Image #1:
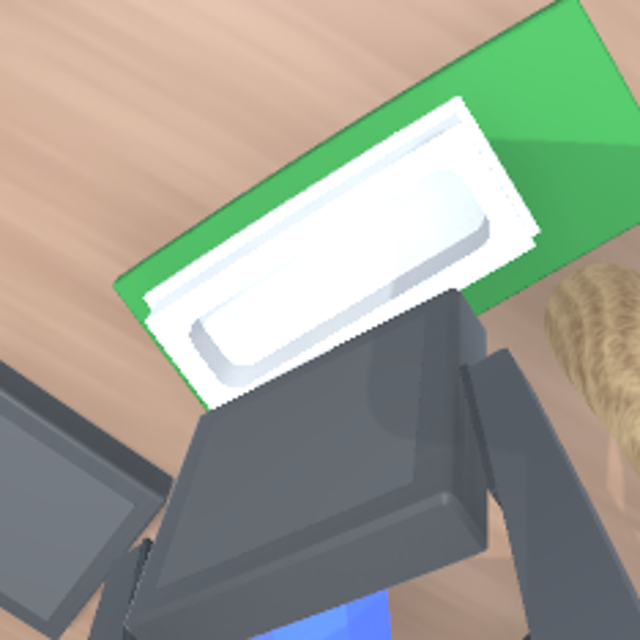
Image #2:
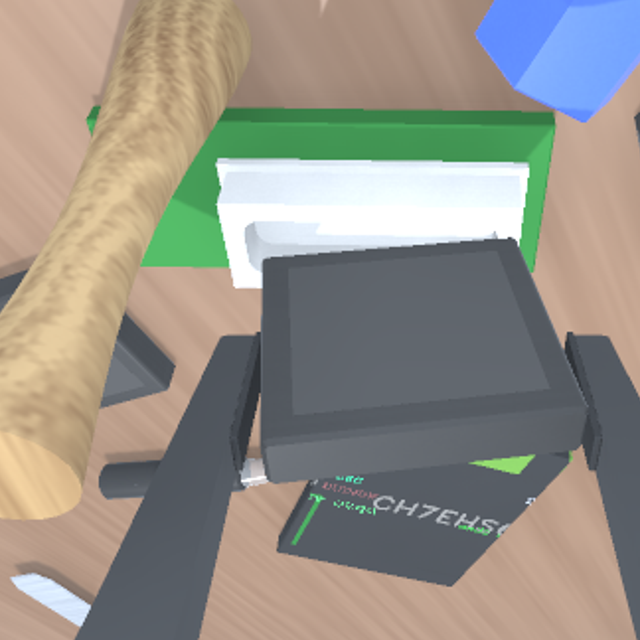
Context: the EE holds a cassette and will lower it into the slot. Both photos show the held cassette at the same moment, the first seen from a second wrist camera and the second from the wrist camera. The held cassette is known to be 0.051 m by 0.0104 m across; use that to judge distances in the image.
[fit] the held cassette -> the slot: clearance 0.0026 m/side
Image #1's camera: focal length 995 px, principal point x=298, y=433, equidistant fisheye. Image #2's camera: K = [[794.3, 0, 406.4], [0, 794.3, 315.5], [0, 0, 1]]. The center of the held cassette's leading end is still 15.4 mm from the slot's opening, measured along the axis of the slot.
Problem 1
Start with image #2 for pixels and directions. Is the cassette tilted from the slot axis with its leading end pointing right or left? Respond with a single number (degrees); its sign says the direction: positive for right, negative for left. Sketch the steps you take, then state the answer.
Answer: Leading end at x=391, y=266
30 mm back along its center line: x=411, y=367
If it were straight, that would be at x=384, y=381
The difference has a component of 25.9 px right
At about 5.73 px/mm, that's 25.9 / 5.73 = 4.5 mm
Its back end leans asin(4.5 / 30) = 9° that way, so its leading end points left
So: -9
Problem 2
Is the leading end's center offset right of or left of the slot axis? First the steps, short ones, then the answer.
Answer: Leading end at x=391, y=266, slot at x=371, y=250
Gap along the axis ≈ 15.4 mm
Pushed straight in, it lands at x=394, y=217
Its miss has a component of 20.7 px right
Scale that way ≈ 4.55 px/mm
Offset = 20.7 / 4.55 = 4.5 mm
So: Right
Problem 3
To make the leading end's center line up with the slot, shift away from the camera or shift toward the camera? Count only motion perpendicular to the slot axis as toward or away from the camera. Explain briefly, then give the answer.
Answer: Image #2: leading end at x=391, y=266, slot at x=371, y=250
Image #1: leading end at x=336, y=376, slot at x=335, y=283
Let g be the gap along the axis, d the offset away from image #2's camera, and s the offset to the right in image #2
s ≈ 4.5 mm
In image #2 it looks 2.8 mm out along the axis: 0.66 g + 0.75 d - 0.01 s = 2.8
In image #1 it looks 14.9 mm out along the axis: 0.32 g - 0.78 d + 0.54 s = 14.9
Solving: g = 15.3 mm, d = -9.7 mm
So: Away
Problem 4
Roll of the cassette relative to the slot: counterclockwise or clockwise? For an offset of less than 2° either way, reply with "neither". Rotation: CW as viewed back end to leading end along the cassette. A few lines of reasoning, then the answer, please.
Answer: Across its leading end, its midline runs from x=268, y=276 to x=510, y=255
Matched to the slot, that would run from x=268, y=276 to x=510, y=255
So it's rolled about 0°
So: neither
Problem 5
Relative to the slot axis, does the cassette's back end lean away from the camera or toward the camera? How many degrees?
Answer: 7° toward
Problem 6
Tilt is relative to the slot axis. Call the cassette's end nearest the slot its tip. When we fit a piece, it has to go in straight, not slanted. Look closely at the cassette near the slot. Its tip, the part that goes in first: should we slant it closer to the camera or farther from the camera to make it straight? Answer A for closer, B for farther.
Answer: A
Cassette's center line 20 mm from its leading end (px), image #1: x=320, y=452
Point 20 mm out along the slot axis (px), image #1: x=331, y=324
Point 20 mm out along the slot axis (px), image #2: x=365, y=314
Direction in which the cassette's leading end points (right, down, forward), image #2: [-0.13, -0.63, 0.76]
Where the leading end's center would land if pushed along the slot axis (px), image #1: x=339, y=340
